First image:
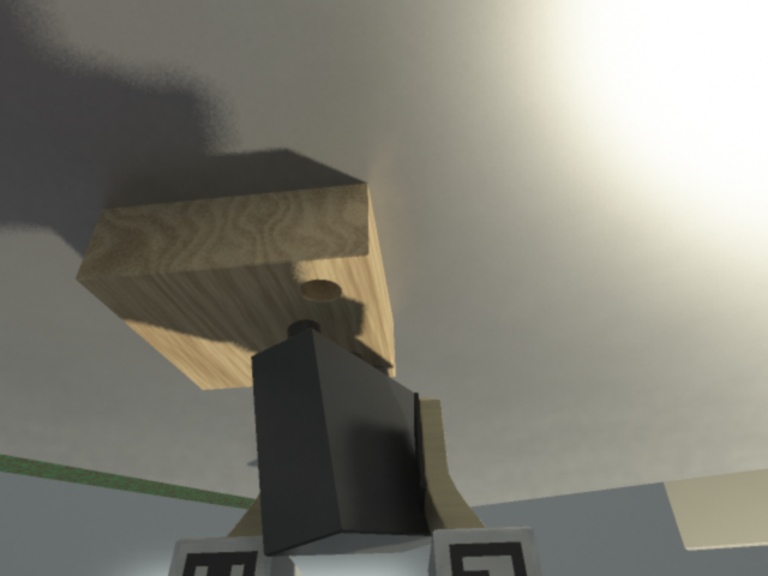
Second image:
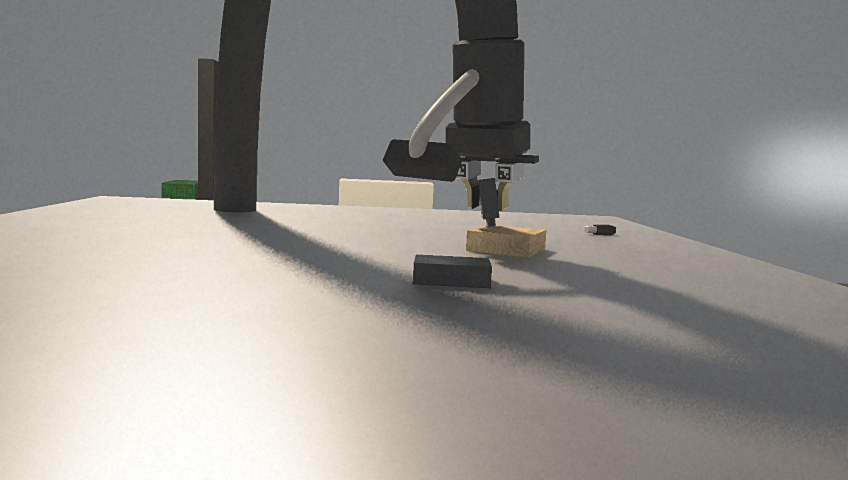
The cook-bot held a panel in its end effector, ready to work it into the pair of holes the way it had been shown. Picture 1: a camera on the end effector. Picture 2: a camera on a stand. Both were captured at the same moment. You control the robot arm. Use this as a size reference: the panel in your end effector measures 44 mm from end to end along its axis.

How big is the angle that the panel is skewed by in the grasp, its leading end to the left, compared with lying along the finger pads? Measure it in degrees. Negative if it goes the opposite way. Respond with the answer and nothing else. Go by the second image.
-11
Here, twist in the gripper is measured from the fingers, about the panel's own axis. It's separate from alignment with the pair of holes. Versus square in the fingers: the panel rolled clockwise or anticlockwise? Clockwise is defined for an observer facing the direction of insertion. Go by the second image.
anticlockwise
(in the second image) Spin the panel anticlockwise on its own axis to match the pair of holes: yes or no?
no
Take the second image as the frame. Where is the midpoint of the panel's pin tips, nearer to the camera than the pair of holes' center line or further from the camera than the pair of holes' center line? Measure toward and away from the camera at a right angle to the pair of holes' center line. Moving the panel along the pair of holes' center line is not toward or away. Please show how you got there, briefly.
The second image: leading end at (491, 225), pair of holes at (489, 228)
The first image: leading end at (343, 351), pair of holes at (336, 329)
Let g be the gap along the axis, d the offset away from the second image's camera, and s the offset to the right in the second image
s ≈ 1.8 mm
In the second image it looks 3.3 mm out along the axis: 0.99 g + 0.11 d = 3.3
In the first image it looks 1.9 mm across the axis (right is positive): 0.49 d - 0.87 s = 1.9
Solving: g = 2.5 mm, d = 7.1 mm
Answer: further
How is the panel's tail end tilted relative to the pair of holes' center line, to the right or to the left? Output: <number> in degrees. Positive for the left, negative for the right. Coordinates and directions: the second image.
10
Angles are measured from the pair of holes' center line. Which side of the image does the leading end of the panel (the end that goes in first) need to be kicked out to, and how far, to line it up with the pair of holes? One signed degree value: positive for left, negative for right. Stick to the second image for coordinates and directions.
10°
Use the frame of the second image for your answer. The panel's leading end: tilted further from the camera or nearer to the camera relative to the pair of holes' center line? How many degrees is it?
nearer, 3°
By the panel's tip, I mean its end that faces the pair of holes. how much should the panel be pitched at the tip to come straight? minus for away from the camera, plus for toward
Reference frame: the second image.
-3°
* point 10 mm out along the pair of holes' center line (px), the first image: (335, 367)
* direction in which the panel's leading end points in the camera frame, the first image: [-0.21, -0.81, 0.55]
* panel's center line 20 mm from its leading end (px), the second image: (488, 204)
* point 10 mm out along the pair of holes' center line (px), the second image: (489, 218)
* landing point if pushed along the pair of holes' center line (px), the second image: (491, 227)
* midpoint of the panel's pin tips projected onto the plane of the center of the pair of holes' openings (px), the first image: (343, 342)
